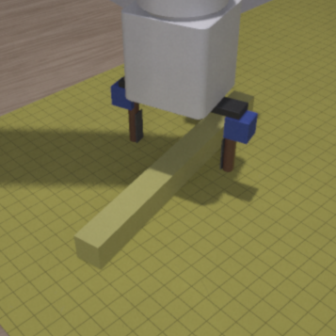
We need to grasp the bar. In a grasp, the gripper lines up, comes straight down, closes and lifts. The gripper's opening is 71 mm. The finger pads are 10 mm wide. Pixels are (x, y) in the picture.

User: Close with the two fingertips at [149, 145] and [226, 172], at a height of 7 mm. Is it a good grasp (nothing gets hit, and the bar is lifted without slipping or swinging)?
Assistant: Yes.
